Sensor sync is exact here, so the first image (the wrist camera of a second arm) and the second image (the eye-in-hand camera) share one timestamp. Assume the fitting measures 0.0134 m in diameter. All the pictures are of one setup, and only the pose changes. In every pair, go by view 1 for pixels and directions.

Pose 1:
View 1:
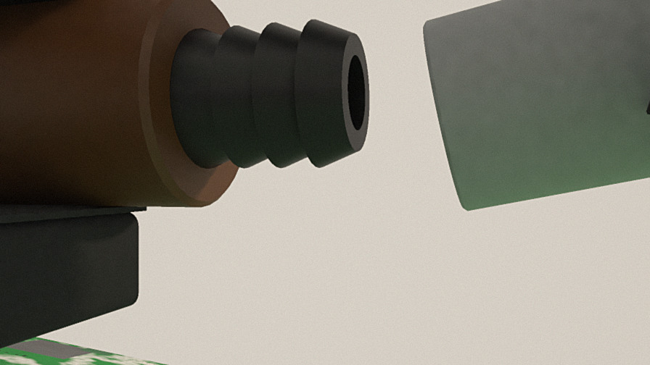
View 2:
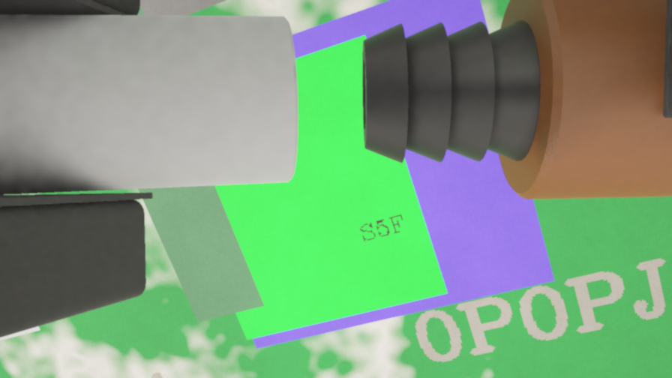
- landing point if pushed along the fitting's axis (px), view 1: [357, 119]

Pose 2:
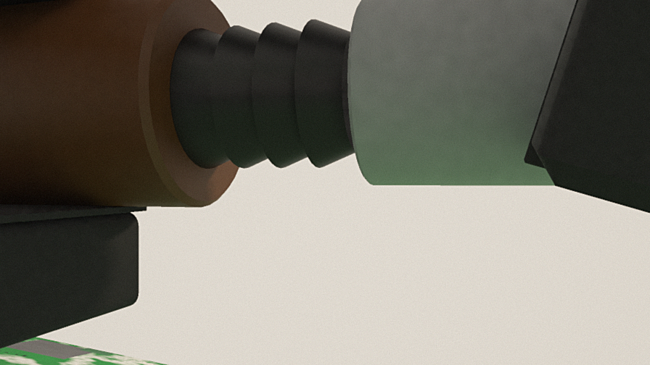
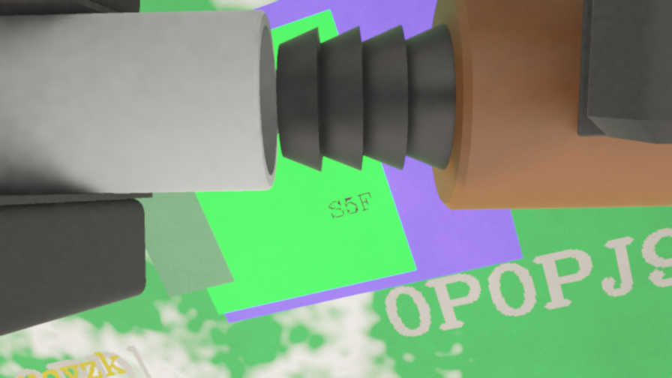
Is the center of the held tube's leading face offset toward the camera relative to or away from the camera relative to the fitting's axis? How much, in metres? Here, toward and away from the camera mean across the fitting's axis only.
0.000 m
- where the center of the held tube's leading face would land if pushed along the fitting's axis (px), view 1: [357, 93]

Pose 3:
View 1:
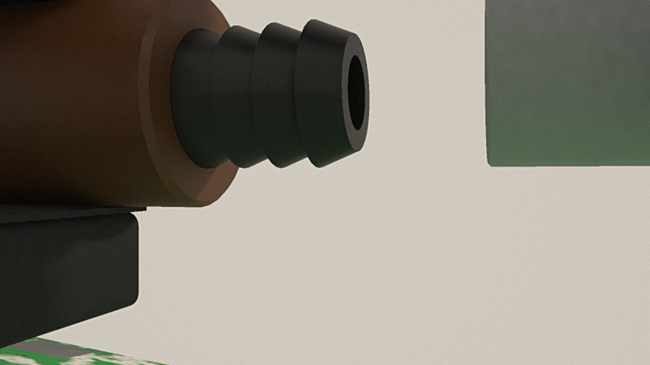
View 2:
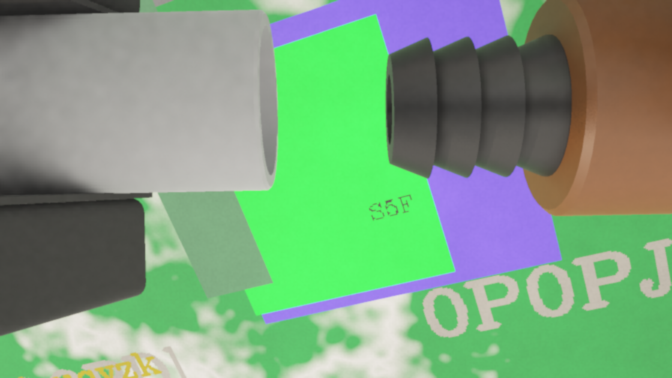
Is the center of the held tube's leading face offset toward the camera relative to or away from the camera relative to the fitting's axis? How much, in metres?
toward, 0.001 m
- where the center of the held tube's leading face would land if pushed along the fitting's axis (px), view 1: [354, 73]

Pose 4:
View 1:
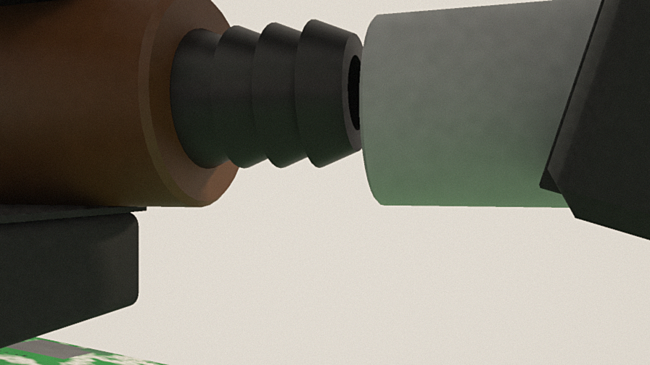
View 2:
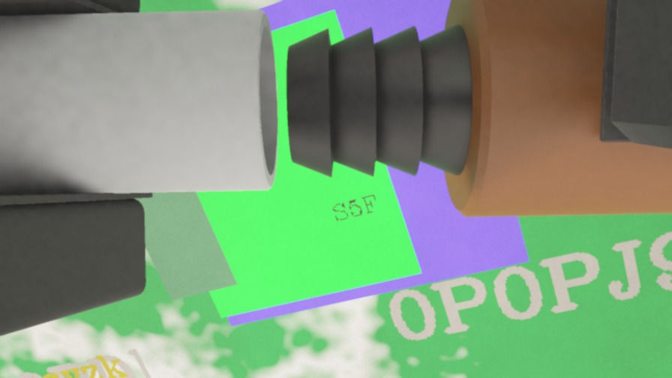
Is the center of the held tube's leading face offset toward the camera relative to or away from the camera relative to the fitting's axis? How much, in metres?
toward, 0.001 m
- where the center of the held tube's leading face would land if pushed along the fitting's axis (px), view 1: [356, 112]

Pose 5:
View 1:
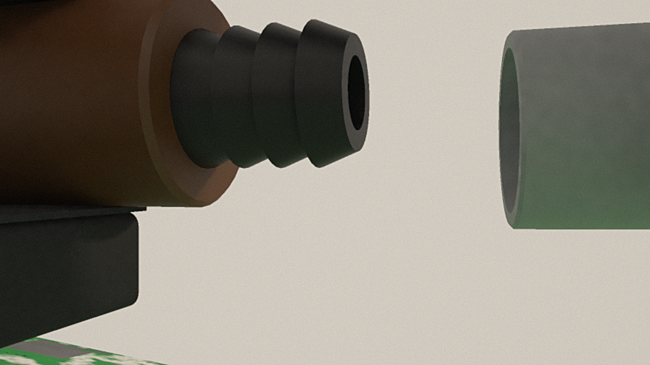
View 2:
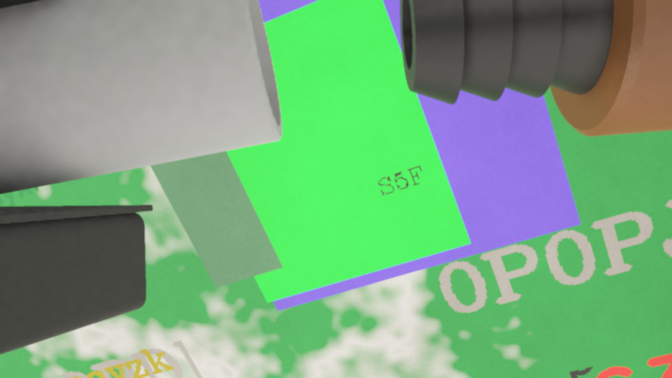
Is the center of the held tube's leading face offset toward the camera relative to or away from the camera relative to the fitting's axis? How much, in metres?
0.000 m
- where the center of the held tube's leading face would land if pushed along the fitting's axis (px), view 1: [358, 134]
